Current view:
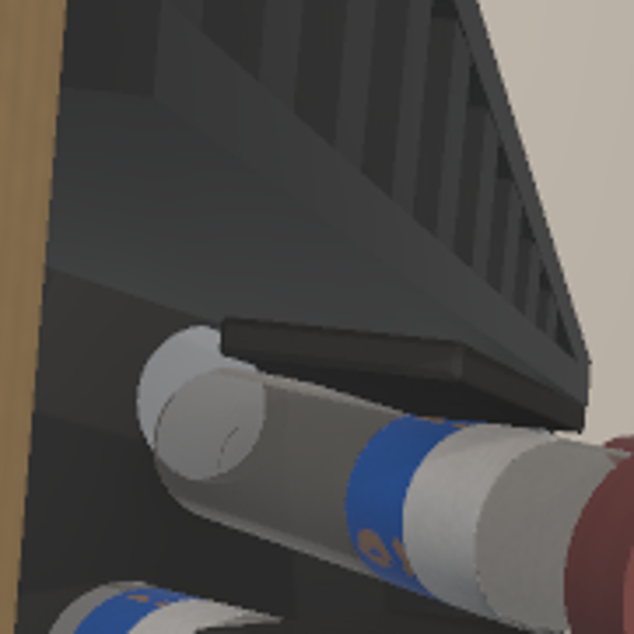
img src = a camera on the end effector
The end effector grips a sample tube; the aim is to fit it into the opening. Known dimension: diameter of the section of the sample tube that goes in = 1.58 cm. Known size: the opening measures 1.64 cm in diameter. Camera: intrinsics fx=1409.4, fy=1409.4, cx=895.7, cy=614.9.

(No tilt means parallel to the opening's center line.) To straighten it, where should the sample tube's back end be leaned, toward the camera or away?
It should be leaned away from the camera.
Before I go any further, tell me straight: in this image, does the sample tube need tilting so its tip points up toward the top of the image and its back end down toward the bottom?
No
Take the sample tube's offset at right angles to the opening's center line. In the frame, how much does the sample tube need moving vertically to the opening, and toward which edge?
3.8 mm, toward the top edge
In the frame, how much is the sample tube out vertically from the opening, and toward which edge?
3.8 mm, toward the bottom edge
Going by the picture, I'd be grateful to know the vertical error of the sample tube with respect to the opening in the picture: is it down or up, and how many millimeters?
Down, 3.8 mm
